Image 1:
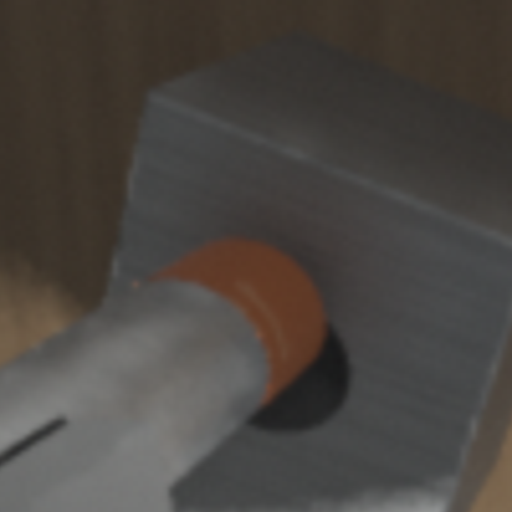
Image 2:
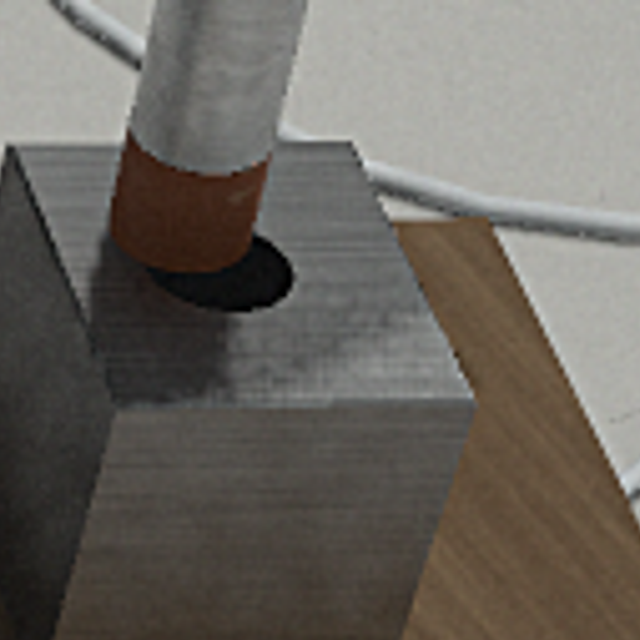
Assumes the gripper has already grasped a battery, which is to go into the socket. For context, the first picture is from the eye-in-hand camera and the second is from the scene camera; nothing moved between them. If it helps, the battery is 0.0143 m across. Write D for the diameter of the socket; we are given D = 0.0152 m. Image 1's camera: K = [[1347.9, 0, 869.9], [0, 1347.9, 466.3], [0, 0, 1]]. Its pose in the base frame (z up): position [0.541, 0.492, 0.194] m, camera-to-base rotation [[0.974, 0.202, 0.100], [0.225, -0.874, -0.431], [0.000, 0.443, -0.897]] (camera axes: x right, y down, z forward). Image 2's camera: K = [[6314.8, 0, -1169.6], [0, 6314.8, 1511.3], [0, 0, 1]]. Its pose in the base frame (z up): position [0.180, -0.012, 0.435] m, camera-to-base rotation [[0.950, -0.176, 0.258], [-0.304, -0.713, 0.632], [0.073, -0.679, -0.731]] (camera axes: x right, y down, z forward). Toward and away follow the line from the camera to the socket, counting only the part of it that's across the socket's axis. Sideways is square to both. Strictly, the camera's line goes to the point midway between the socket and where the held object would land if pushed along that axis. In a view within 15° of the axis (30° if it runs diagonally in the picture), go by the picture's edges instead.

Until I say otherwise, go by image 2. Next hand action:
Swing the battery's tail end 2.0 degrees to the right and 2.3 degrees further from the camera, pivoting on its tip. Move the battery 4.6 mm to the right and 3.4 mm nearer to the camera. Then push it straight in.
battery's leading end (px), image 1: (252, 309)
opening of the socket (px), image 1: (272, 363)
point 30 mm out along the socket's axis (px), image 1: (119, 506)
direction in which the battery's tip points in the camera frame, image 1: [0.05, -0.44, 0.90]
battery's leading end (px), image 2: (178, 231)
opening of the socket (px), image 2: (218, 265)
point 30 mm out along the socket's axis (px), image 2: (291, 8)
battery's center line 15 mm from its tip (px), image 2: (207, 107)
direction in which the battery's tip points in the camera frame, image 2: [-0.03, 0.66, 0.75]
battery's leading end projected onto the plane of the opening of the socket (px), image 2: (177, 235)
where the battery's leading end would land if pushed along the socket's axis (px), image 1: (255, 307)
